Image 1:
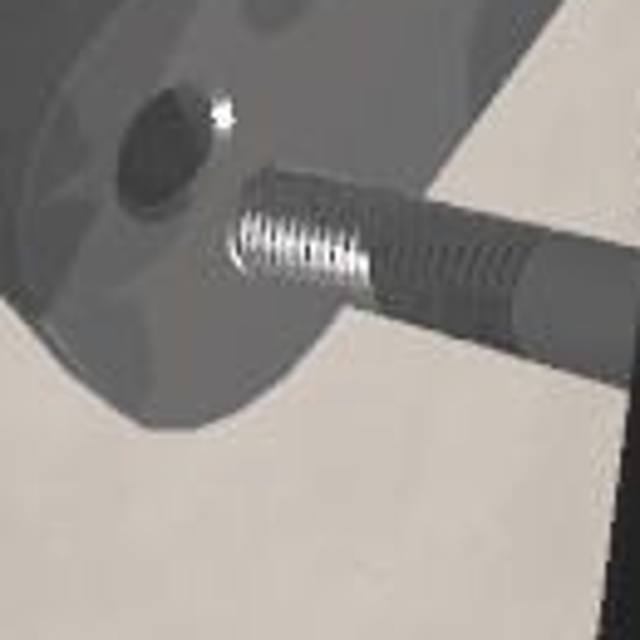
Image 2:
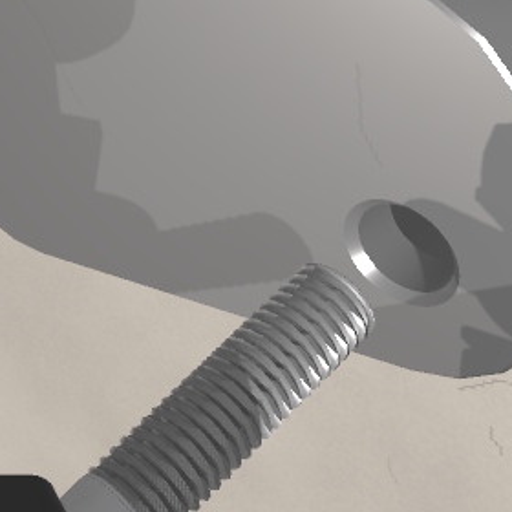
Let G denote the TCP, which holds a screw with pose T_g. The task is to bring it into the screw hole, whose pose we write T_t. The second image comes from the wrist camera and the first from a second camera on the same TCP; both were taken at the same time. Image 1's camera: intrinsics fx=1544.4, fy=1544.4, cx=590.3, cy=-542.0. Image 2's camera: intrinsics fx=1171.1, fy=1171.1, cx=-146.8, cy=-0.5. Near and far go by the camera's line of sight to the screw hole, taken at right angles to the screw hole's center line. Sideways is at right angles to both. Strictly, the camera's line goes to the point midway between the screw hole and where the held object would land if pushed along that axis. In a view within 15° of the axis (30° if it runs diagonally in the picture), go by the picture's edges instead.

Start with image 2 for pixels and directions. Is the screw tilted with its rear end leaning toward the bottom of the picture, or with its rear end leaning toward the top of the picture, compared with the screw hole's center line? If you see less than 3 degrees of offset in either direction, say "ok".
ok
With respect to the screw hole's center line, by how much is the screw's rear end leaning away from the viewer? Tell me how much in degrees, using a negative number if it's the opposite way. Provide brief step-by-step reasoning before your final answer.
If it were straight, the screw would be seen about 49° from end-on
It's seen about 61° from end-on
Its rear end leans 61 - 49 = 12° away from the viewer, so its leading end points toward the viewer
So: 12
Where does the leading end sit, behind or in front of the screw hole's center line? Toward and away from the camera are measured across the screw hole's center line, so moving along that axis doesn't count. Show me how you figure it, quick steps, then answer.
Image 2: leading end at (338, 296), screw hole at (399, 253)
Image 1: leading end at (265, 219), screw hole at (175, 149)
Let g be the gap along the axis, d the offset away from image 2's camera, and s the offset downward in image 2
s ≈ -0.7 mm
In image 2 it looks 6.5 mm out along the axis: 0.72 g + 0.7 d = 6.5
In image 1 it looks 8.6 mm out along the axis: 0.72 g - 0.36 d - 0.6 s = 8.6
Solving: g = 10.6 mm, d = -1.6 mm
So: in front
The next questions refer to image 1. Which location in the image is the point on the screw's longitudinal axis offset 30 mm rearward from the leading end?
(571, 301)
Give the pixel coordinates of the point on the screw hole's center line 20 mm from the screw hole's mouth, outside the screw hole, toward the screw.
(346, 250)
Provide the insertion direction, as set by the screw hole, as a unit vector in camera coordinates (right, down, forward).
[-0.78, -0.09, 0.62]
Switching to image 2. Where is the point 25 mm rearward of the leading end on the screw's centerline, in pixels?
(147, 485)
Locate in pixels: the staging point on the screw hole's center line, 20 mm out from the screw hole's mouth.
(275, 367)
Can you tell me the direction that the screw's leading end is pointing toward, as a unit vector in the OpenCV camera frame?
[0.77, -0.53, 0.35]
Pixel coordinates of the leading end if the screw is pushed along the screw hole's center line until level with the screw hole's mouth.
(401, 239)
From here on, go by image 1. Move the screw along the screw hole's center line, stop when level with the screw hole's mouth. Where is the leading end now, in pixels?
(179, 167)
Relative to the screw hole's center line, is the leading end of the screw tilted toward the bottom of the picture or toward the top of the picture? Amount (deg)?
down, 9 degrees
